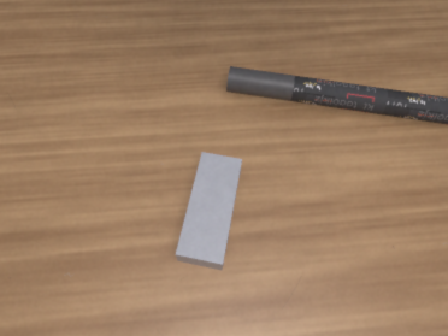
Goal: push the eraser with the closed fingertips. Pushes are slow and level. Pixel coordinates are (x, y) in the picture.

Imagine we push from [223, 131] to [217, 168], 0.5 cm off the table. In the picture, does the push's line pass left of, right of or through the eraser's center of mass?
Through it

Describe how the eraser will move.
It slides along with almost no turn.
